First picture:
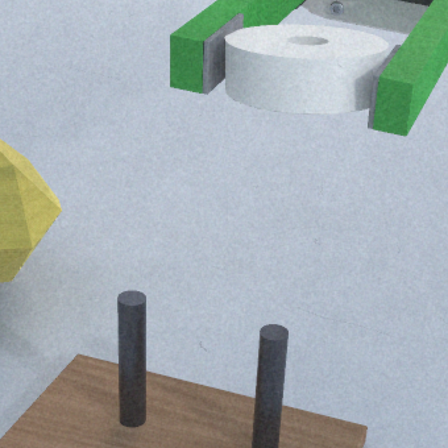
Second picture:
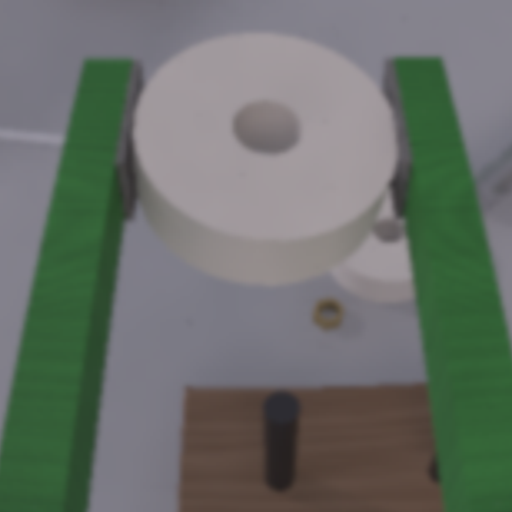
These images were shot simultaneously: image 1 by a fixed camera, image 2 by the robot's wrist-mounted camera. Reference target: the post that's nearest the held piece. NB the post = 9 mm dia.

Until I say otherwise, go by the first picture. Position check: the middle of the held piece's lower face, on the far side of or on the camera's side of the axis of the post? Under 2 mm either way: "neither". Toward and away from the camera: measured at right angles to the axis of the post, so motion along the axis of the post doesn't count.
camera's side
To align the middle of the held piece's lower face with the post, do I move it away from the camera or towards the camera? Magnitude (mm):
5.3 mm away
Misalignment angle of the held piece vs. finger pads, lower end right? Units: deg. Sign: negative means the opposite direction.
5.3
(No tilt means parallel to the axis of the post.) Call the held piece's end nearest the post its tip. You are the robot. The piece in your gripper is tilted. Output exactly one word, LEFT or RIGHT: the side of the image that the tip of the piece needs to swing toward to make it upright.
LEFT
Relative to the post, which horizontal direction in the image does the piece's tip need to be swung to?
Left
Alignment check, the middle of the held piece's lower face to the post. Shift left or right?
left
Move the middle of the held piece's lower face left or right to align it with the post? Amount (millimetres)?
3.4 mm left
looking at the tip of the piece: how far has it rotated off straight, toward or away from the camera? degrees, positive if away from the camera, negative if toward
-6.4°
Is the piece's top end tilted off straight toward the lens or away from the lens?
Away from the lens, 6.4 degrees.
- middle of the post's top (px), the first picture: x=274, y=332
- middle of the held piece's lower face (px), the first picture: x=306, y=93
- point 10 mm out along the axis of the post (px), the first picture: x=276, y=305
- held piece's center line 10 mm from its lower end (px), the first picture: x=306, y=55
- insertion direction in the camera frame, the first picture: [-0.12, 0.85, 0.52]
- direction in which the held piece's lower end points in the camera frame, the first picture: [-0.06, 0.90, 0.43]
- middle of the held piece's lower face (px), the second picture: x=260, y=177
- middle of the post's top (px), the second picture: x=281, y=406
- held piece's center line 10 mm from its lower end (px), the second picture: x=265, y=141
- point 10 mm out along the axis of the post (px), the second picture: x=282, y=388
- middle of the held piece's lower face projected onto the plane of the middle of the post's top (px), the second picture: x=262, y=391
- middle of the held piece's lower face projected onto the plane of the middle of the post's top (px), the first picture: x=284, y=342
